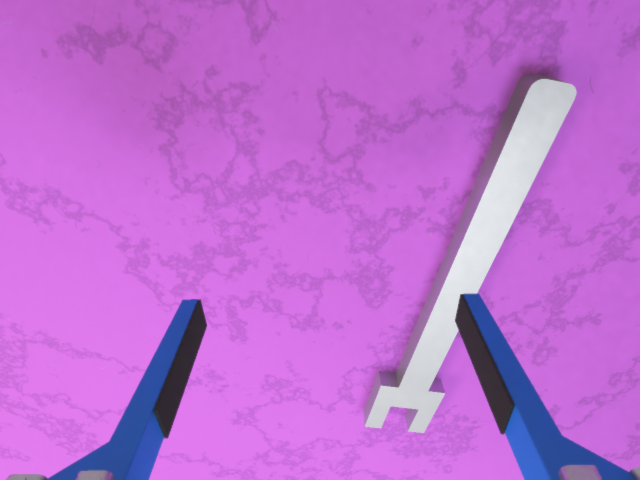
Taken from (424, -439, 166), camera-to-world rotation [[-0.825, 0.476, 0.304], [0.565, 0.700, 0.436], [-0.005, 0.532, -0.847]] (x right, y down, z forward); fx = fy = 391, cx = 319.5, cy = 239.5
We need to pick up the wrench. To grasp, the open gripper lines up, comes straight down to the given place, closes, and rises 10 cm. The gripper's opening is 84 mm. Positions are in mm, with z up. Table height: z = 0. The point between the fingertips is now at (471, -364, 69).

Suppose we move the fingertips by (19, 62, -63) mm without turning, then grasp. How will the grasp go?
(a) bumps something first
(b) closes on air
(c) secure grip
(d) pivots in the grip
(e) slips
a

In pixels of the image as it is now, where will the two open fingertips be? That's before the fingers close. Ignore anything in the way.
(286, 318) and (438, 315)

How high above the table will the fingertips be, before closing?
6 mm
